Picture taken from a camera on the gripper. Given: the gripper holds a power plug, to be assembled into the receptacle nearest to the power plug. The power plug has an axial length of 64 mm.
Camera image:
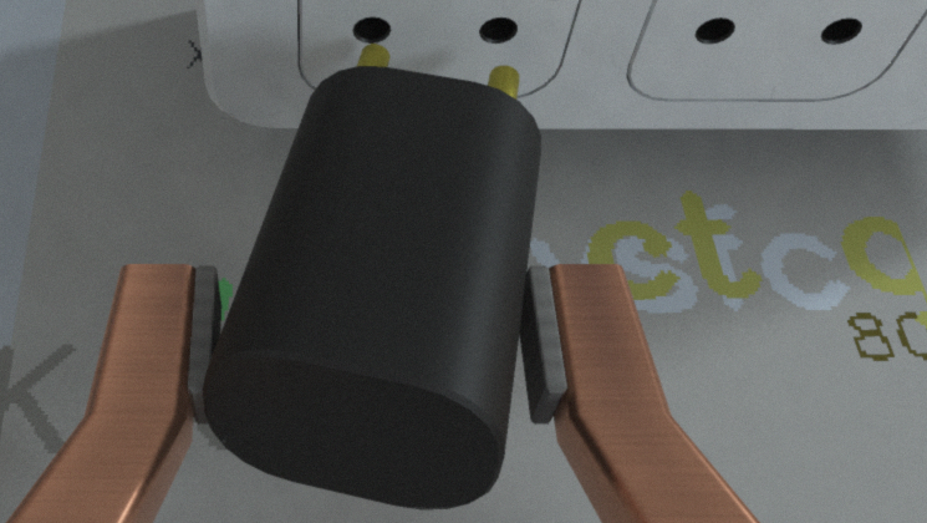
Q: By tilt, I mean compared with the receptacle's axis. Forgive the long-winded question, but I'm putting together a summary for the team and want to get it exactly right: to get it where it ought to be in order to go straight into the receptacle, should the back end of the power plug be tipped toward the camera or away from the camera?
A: Away
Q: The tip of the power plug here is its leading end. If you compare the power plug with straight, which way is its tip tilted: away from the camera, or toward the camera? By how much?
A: Away from the camera, 13 degrees
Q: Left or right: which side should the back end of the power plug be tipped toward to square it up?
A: Right
